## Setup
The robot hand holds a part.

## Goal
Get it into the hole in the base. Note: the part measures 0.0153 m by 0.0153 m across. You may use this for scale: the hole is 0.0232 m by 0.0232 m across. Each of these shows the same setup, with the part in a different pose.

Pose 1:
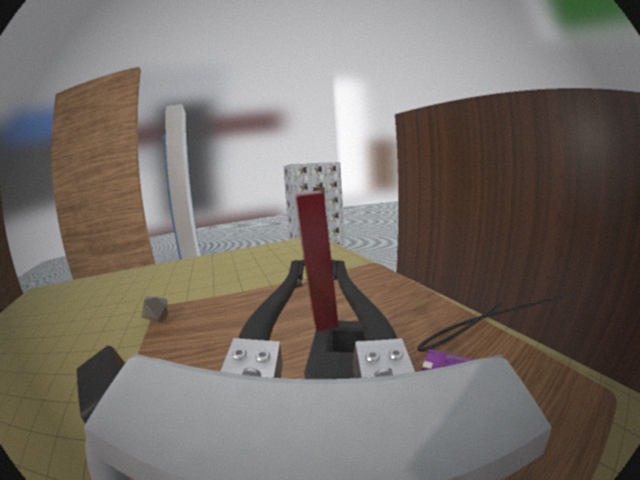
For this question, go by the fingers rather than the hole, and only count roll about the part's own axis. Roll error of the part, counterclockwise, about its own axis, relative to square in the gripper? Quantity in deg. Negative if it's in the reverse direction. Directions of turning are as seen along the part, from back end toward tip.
10

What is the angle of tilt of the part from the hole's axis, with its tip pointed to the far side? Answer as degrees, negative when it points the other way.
0

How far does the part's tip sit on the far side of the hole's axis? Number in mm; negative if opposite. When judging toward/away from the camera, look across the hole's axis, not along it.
8

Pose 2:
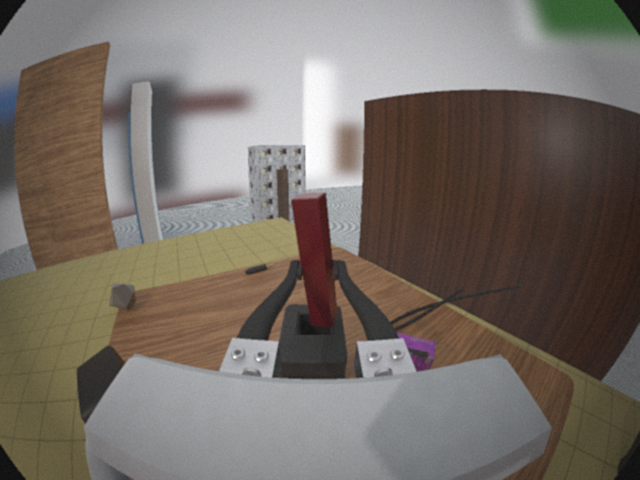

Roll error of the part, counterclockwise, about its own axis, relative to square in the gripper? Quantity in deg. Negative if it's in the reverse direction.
-18

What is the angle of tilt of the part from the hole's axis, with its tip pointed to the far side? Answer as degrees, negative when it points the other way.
2

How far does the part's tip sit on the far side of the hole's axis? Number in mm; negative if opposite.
1

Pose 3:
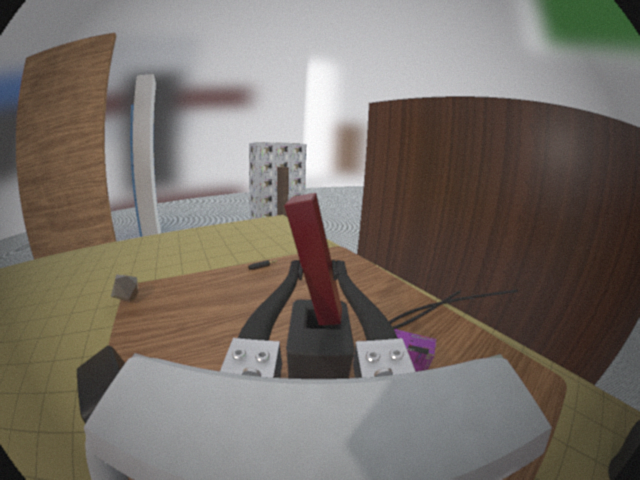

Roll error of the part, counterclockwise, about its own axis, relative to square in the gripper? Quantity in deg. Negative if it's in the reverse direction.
-8

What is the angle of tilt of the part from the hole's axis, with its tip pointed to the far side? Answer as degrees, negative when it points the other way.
5

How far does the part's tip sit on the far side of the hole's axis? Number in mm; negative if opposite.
-3

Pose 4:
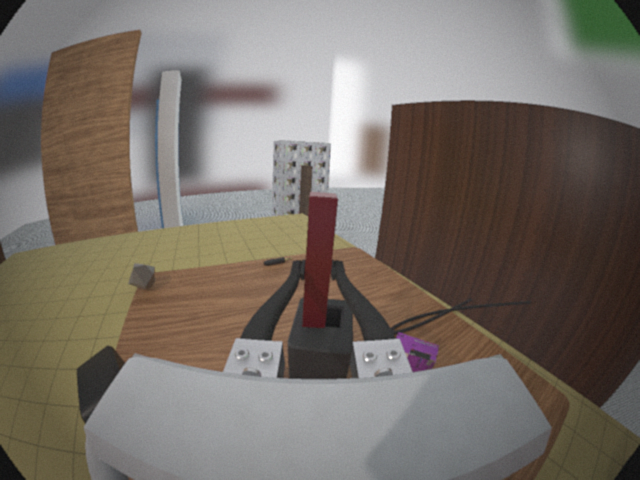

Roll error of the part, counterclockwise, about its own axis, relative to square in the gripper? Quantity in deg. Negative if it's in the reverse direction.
0

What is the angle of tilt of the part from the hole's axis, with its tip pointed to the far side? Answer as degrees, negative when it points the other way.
0

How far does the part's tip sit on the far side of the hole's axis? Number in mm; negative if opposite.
-12

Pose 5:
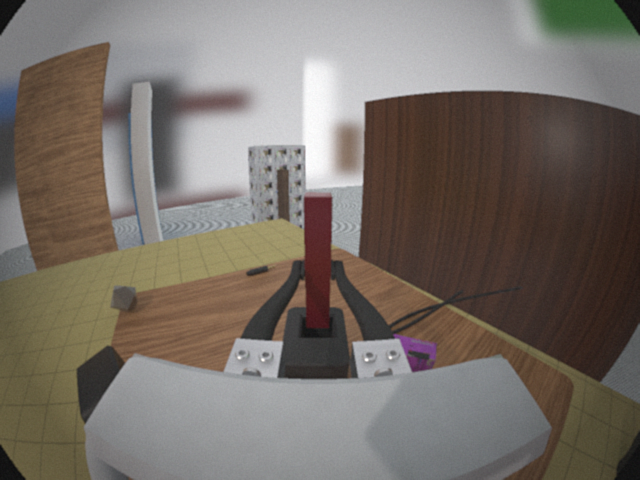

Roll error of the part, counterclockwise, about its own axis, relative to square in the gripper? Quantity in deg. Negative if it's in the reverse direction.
0

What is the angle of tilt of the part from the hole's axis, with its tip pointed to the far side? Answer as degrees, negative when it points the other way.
0

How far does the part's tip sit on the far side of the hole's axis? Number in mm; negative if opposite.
0

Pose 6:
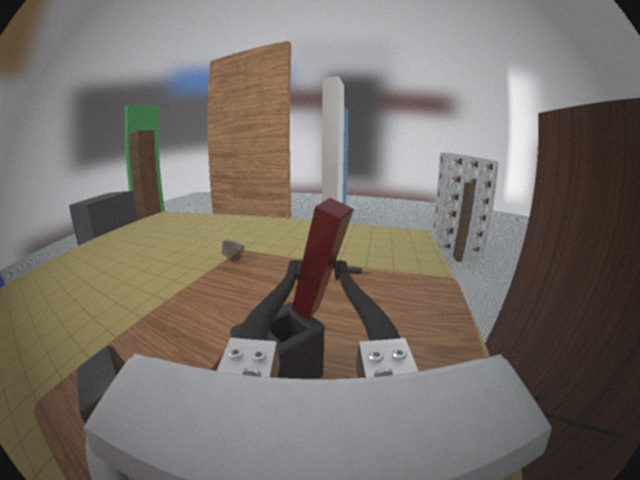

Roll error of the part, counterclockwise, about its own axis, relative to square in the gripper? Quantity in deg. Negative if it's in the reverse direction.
-31

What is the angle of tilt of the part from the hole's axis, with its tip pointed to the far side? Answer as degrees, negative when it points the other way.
18

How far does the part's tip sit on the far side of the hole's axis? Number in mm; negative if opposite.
11

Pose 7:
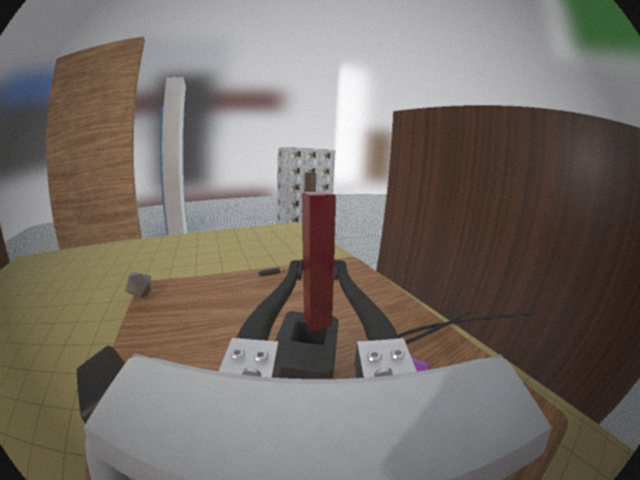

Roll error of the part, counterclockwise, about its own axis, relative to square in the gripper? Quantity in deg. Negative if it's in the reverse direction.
19

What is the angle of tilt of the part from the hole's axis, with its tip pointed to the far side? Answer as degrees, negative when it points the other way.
-2

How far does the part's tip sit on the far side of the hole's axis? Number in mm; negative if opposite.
-5

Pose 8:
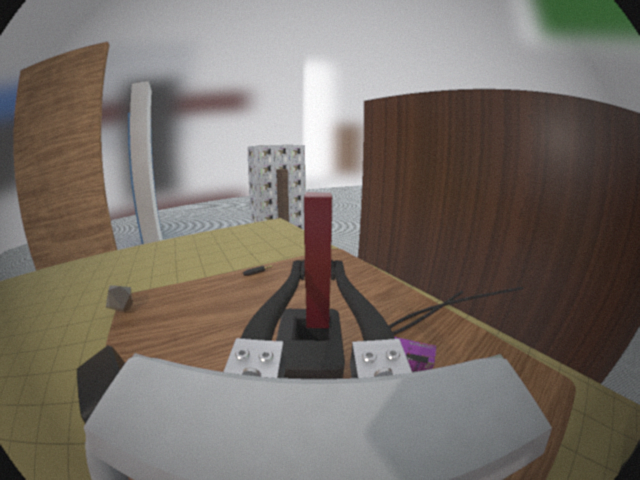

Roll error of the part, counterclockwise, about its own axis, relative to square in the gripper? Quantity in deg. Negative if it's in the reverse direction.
0

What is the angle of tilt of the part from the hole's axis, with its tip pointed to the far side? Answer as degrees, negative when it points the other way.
0

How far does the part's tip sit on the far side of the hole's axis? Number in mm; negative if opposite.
5
